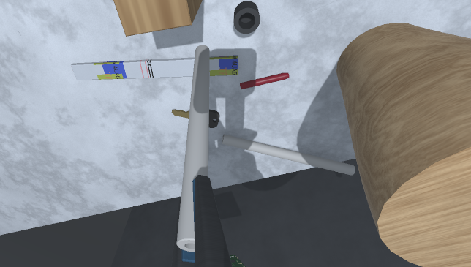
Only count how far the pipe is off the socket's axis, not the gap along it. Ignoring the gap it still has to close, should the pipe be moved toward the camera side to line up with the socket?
Yes
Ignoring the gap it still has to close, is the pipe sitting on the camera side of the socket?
No
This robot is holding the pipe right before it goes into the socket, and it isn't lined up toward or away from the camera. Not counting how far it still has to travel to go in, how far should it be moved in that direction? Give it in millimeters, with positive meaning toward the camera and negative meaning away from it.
+18.3 mm
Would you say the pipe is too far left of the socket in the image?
Yes
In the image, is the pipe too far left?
Yes
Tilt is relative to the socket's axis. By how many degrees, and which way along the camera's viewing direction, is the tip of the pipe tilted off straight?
5° toward the camera
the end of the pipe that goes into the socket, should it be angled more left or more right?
right
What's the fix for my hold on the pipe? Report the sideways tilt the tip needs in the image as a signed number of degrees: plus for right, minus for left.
5°
